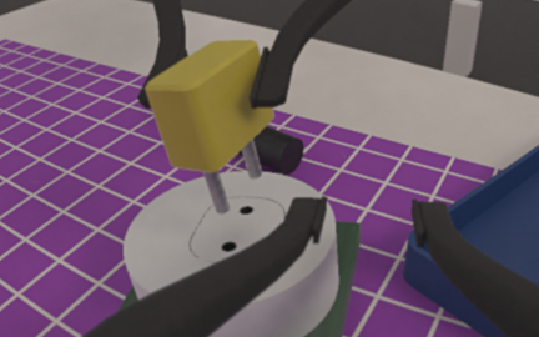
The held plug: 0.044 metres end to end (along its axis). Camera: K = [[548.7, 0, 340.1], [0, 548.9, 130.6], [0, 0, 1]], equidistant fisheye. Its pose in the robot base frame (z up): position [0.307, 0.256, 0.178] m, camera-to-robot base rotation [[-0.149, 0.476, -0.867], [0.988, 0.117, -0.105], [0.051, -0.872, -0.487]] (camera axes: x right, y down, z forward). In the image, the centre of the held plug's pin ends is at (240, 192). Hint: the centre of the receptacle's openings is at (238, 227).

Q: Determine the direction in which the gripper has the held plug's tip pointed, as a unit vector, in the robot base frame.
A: [-0.01, 0.21, -0.98]
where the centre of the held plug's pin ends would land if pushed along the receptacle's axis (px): (246, 225)

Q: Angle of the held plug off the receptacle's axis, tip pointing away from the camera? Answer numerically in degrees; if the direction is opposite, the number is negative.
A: -2.4

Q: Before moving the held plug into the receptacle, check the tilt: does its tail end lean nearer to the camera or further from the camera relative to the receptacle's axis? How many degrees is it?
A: 2.4° further

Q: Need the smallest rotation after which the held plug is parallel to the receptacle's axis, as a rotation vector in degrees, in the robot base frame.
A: [-7, 0, 0]
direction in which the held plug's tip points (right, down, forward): [0.16, 0.87, 0.46]

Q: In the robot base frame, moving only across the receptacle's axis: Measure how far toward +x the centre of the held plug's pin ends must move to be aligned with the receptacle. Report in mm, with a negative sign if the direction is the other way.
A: 1.3
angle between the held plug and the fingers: 73.8°

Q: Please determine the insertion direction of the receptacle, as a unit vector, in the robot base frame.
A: [0.00, 0.09, -1.00]

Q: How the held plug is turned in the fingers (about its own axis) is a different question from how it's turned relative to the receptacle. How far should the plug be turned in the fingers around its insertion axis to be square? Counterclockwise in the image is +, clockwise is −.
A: 19.5°

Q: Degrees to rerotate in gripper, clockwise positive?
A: -19.5°

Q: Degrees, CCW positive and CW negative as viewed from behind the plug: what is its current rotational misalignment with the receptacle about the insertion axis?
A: -15.6°

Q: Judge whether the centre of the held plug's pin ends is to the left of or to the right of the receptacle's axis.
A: right

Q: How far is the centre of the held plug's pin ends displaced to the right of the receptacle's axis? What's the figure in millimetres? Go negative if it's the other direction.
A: 2.7
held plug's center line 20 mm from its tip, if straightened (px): (231, 136)
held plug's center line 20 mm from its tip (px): (223, 136)
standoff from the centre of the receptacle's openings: 13.0 mm

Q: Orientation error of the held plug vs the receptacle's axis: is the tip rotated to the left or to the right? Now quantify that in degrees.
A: 6.5° right

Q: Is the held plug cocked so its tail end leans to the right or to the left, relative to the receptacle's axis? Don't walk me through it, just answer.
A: left
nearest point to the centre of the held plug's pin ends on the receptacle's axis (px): (231, 194)
